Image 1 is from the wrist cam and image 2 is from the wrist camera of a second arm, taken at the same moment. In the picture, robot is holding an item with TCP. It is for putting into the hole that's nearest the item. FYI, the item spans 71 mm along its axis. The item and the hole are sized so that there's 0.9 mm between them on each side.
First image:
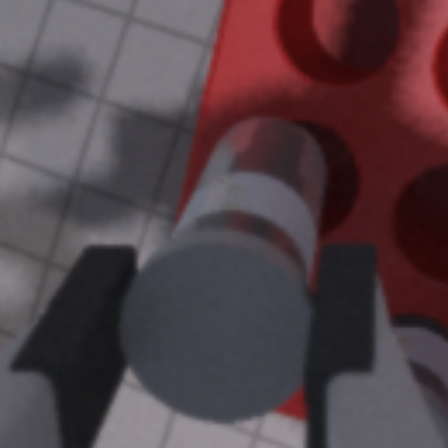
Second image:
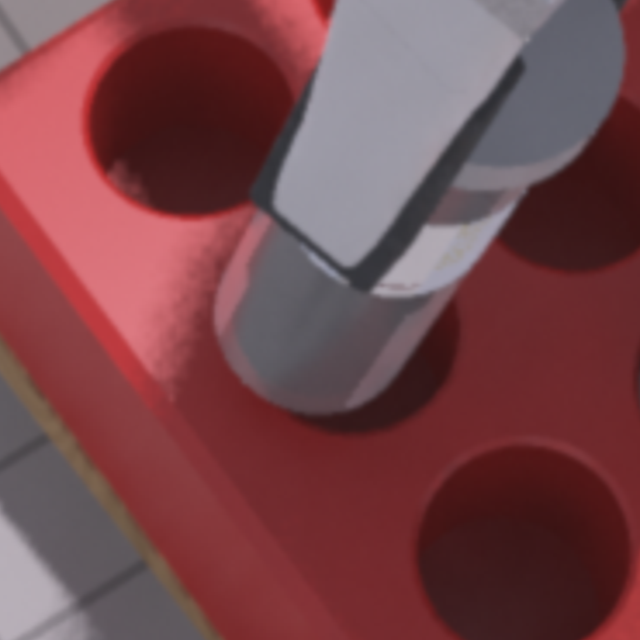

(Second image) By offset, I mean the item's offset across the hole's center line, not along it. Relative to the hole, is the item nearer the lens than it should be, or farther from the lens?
Nearer
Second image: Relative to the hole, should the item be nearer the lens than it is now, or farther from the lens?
Farther
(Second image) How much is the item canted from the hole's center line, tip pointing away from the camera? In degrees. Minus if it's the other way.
-4
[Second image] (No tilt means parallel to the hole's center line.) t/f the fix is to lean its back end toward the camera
true
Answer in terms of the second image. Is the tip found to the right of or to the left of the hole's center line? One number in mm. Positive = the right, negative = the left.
-4.7
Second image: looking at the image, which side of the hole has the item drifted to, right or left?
left
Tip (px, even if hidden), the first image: (268, 171)
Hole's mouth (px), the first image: (298, 180)
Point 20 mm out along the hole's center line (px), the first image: (272, 203)
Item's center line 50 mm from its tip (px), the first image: (235, 275)
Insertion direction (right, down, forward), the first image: [0.16, -0.27, 0.95]
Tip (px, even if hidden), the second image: (311, 321)
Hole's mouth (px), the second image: (355, 327)
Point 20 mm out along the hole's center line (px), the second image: (364, 266)
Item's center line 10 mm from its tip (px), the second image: (332, 286)
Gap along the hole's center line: 6.5 mm
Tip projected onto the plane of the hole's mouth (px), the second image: (309, 339)
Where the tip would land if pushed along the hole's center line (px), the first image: (277, 164)
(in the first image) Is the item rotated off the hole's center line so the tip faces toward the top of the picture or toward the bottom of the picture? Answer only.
Up
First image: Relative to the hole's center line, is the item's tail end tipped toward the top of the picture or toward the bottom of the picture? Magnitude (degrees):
Down, 6 deg
